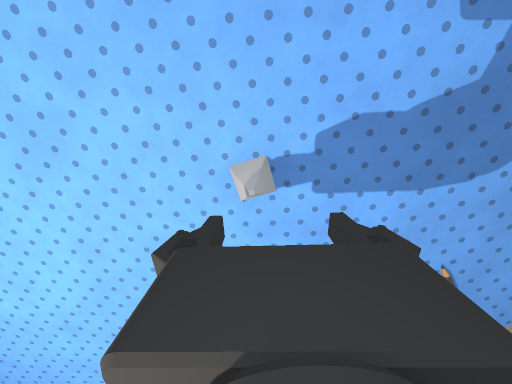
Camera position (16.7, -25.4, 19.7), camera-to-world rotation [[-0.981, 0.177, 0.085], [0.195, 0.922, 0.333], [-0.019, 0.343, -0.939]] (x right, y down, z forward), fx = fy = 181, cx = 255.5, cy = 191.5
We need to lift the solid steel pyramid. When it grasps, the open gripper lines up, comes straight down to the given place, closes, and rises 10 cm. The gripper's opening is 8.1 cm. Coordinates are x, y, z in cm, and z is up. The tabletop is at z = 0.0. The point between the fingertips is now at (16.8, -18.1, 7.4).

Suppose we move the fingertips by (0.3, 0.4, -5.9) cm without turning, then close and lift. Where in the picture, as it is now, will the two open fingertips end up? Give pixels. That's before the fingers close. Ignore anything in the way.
(231, 201) and (306, 199)

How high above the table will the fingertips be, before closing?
1.5 cm

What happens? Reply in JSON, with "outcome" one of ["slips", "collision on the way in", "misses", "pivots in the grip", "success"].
{"outcome": "slips"}
